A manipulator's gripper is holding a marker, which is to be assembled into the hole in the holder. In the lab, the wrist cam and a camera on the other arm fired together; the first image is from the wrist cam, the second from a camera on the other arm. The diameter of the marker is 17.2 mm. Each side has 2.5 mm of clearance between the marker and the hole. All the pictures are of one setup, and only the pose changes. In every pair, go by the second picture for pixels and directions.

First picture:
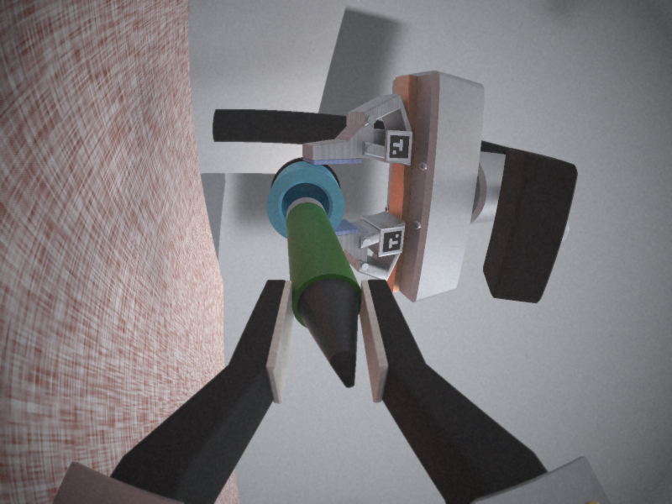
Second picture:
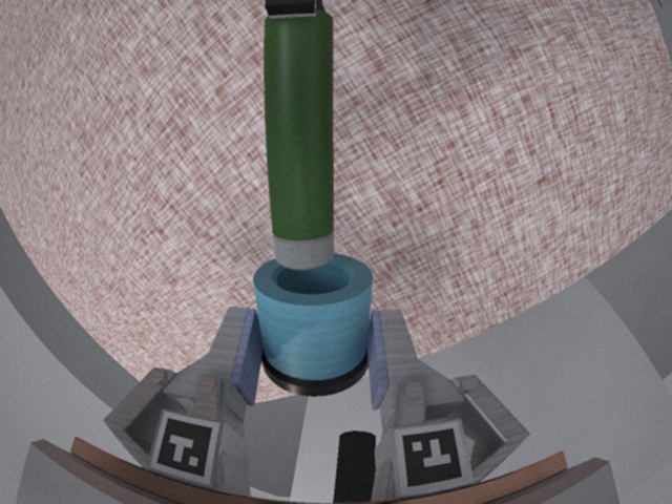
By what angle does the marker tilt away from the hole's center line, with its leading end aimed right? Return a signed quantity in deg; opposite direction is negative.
1.3

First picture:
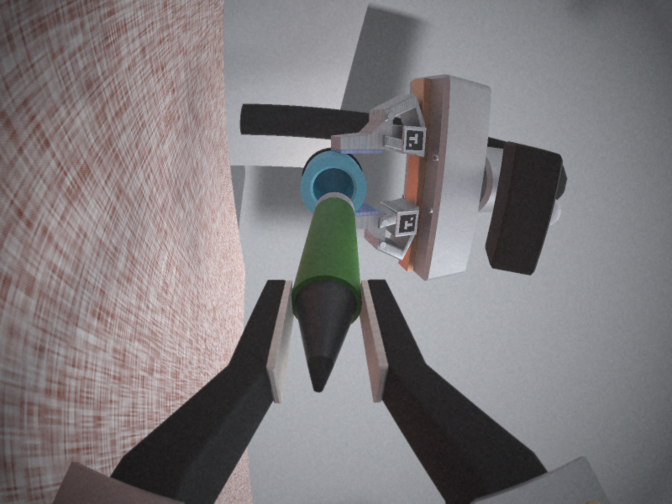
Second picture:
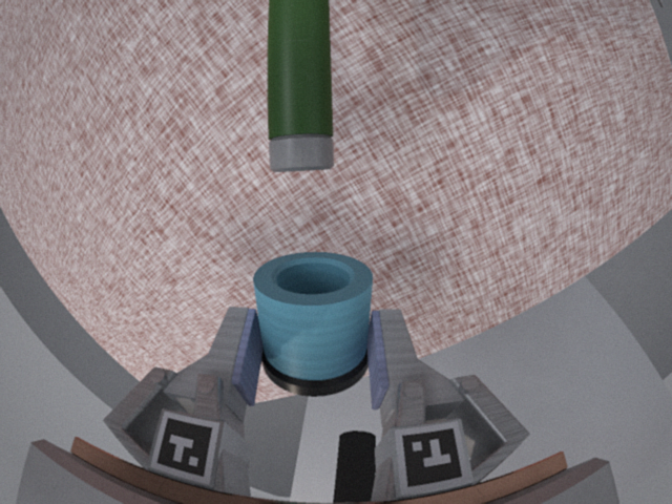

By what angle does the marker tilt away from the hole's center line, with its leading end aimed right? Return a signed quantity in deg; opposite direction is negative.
2.0

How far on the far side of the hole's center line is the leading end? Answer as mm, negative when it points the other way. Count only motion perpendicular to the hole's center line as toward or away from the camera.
0.4

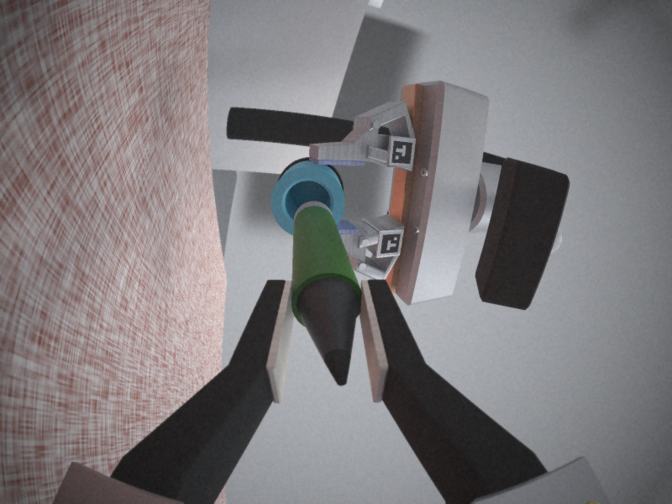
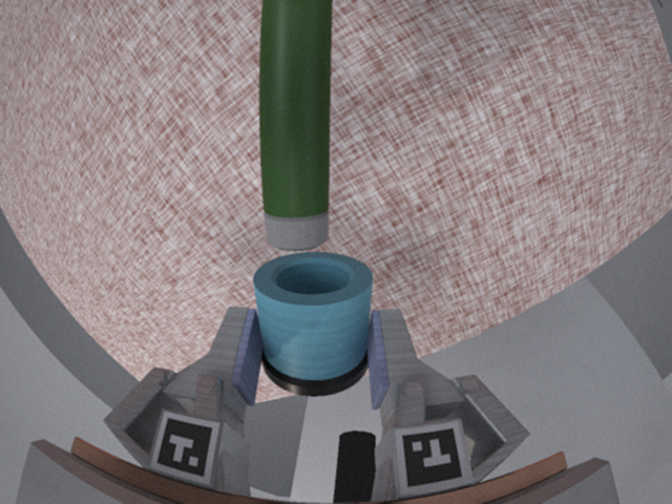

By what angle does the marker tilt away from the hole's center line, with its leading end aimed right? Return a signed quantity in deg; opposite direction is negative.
0.2

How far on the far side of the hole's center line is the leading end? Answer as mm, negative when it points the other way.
-2.7

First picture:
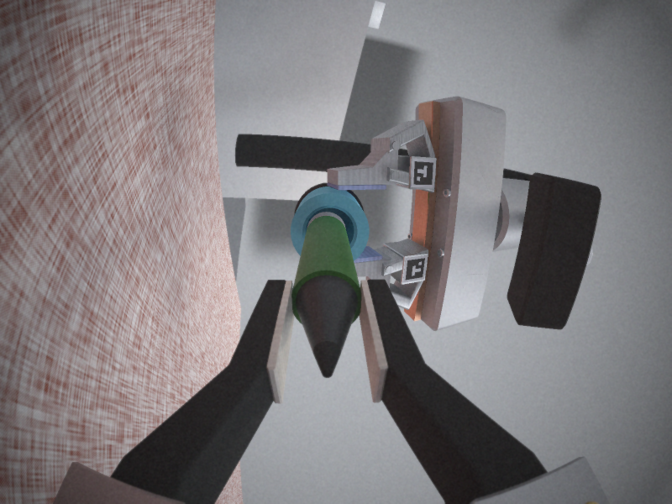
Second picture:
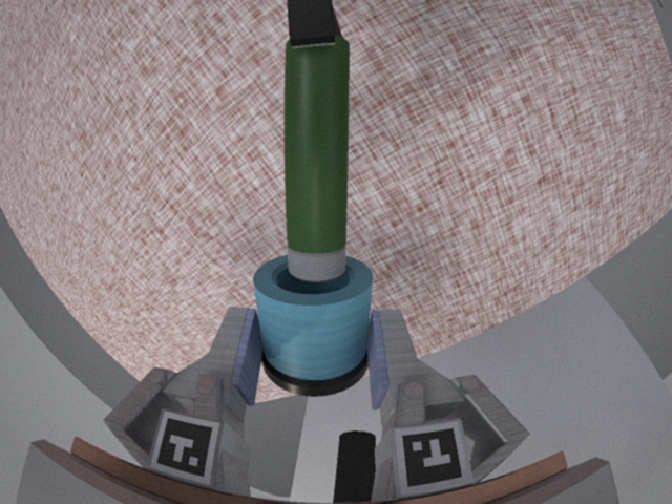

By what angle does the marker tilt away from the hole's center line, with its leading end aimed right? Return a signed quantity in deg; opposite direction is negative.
0.0

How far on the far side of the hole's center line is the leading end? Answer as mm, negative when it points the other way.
1.5

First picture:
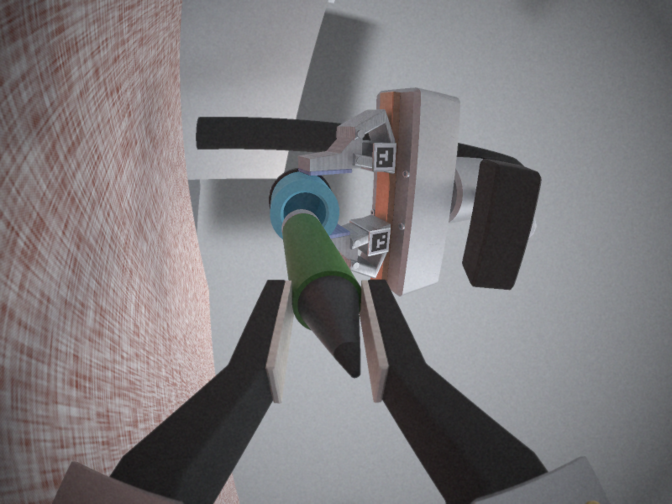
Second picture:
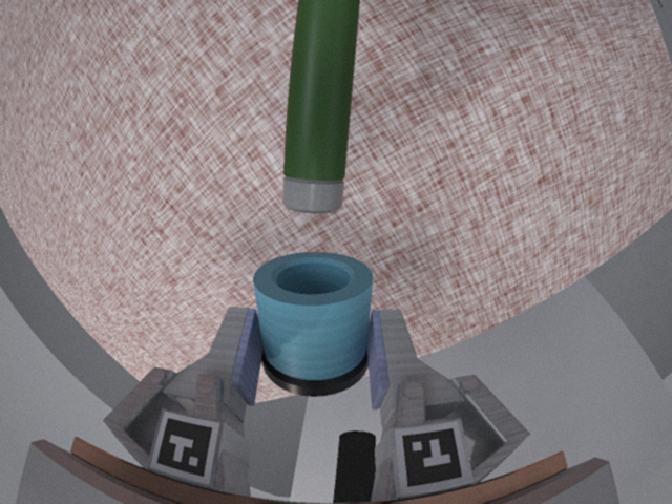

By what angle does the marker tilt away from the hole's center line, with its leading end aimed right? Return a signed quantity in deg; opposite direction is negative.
-3.7

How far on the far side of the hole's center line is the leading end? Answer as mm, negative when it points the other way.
3.6
